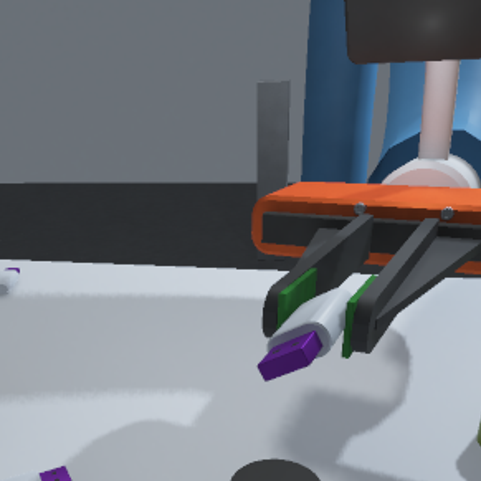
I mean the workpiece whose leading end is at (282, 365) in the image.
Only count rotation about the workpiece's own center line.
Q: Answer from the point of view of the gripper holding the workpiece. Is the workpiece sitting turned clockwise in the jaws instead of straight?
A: yes

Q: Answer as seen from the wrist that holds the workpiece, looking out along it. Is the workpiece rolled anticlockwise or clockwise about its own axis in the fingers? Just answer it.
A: clockwise

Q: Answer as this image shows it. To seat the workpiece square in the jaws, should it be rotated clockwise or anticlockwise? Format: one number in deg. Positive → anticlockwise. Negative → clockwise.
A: -30.4

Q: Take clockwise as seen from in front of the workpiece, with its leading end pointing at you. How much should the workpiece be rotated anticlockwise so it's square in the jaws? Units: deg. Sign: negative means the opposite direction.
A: -30.4
